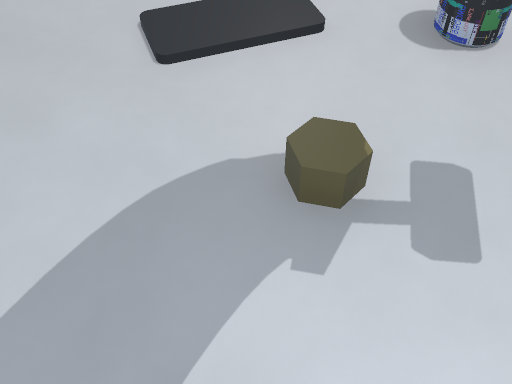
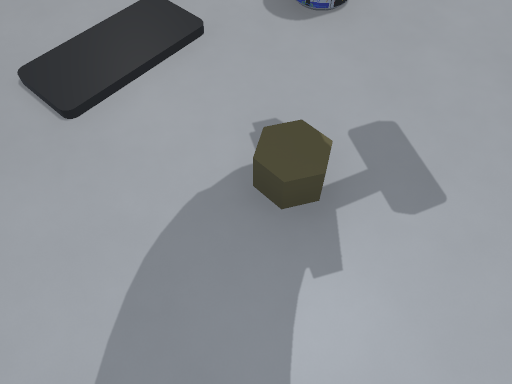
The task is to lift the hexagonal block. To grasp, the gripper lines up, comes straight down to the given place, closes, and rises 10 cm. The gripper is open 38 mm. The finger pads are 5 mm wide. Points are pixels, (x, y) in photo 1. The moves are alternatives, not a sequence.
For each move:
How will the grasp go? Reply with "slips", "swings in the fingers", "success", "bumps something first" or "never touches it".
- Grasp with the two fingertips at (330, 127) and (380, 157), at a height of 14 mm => slips
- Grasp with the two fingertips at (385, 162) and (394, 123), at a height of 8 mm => never touches it
